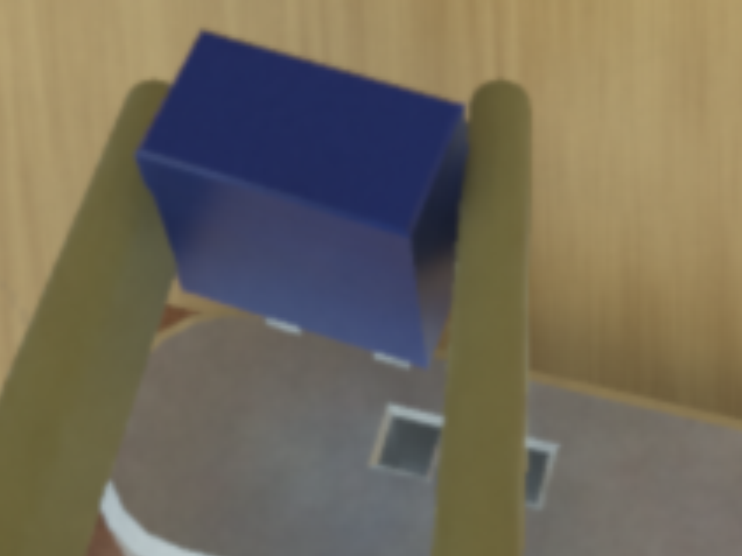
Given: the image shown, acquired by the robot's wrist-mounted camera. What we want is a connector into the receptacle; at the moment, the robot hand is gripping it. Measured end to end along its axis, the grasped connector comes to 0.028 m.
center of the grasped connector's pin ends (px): (343, 329)
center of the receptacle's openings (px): (463, 455)
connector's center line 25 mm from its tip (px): (305, 150)
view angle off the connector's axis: 25°
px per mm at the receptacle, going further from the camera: 14.0
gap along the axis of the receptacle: 8.7 mm
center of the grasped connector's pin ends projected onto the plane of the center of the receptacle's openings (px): (353, 380)
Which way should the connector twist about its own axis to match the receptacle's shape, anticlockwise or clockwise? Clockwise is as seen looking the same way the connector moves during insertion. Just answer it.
anticlockwise
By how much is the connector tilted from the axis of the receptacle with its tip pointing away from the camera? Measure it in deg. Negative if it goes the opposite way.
0
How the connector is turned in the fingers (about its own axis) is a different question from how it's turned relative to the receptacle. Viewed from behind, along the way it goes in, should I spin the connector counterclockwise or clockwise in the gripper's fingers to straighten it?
counterclockwise
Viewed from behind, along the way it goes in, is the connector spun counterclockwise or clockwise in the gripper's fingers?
clockwise
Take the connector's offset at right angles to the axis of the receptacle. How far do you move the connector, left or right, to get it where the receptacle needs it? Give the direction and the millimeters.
6.8 mm right
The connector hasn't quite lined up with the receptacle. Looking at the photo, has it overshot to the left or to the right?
It has overshot to the left.
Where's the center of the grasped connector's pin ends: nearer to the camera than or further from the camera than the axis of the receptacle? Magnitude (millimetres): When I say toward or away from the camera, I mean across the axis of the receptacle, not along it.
further, 7.1 mm
